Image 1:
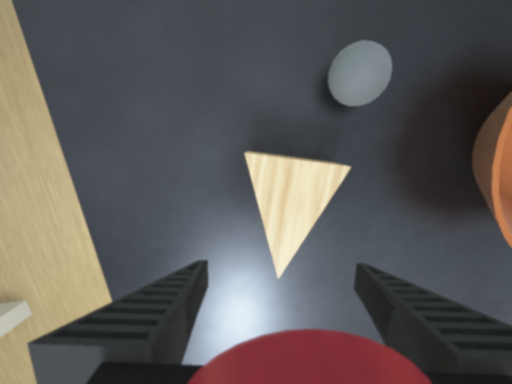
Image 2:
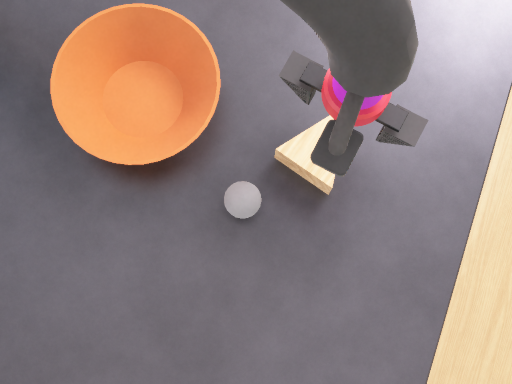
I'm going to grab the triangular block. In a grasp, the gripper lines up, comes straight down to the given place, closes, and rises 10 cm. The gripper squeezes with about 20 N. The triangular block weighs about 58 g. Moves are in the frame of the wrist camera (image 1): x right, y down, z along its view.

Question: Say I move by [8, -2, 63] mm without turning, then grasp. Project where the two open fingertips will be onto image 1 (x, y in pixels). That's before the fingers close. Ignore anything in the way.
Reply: [237, 240] and [328, 241]

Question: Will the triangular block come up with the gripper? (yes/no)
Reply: yes

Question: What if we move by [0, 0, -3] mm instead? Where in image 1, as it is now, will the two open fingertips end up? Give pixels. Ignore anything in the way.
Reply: [207, 275] and [357, 278]

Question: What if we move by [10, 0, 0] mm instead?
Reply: [229, 272] and [376, 276]

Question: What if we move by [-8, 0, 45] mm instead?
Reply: [211, 249] and [314, 251]

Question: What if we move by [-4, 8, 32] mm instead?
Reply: [212, 266] and [325, 268]

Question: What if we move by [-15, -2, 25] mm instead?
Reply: [191, 253] and [309, 256]

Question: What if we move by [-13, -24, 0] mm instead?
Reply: [180, 222] and [326, 225]

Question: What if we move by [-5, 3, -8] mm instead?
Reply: [192, 285] and [351, 289]
